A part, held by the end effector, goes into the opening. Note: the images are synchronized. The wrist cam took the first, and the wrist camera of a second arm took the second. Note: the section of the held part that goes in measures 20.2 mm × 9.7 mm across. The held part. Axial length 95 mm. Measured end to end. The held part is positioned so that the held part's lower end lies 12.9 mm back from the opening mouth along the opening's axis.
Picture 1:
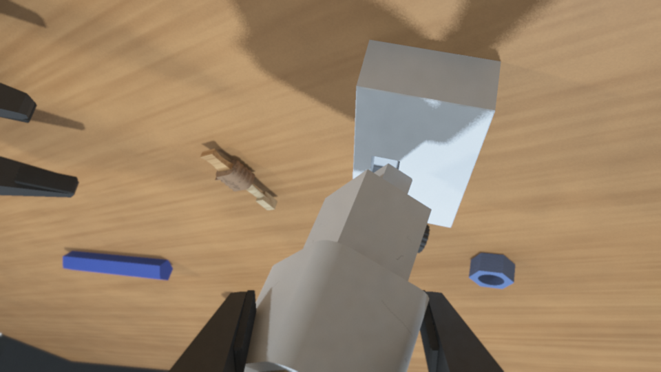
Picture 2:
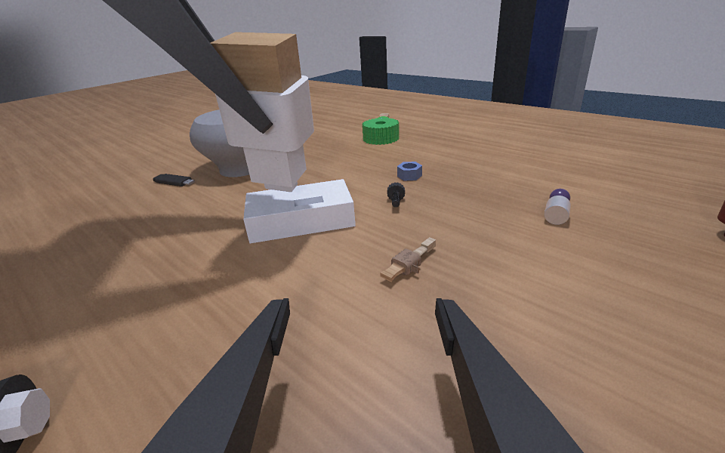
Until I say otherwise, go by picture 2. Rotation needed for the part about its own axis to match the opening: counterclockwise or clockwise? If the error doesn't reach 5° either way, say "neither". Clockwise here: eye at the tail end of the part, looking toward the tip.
Counterclockwise
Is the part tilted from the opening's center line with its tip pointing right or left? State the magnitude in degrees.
0°
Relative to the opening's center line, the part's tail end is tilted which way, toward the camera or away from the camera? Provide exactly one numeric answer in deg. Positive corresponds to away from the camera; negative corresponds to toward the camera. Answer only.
-7
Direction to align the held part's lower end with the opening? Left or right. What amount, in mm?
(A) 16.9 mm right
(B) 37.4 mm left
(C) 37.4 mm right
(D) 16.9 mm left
A
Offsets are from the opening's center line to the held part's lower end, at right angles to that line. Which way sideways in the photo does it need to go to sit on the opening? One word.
right
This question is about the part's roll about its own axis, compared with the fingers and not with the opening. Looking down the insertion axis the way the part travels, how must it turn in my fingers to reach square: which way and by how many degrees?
Counterclockwise, 28 degrees
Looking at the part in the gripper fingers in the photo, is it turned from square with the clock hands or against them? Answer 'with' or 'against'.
with
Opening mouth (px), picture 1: (383, 174)
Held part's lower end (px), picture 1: (384, 180)
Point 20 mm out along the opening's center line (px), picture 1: (372, 221)
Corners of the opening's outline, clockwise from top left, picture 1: (371, 155), (400, 161), (395, 191), (368, 186)
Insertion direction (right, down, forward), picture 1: [0.23, -0.84, 0.50]
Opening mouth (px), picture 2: (308, 201)
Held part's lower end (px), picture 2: (281, 187)
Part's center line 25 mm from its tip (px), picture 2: (275, 154)
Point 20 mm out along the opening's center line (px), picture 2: (304, 175)
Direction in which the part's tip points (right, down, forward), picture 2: [0.03, 0.79, 0.61]
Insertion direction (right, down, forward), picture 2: [0.07, 0.86, 0.51]
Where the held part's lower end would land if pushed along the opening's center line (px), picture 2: (284, 203)
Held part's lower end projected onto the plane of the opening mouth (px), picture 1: (391, 148)
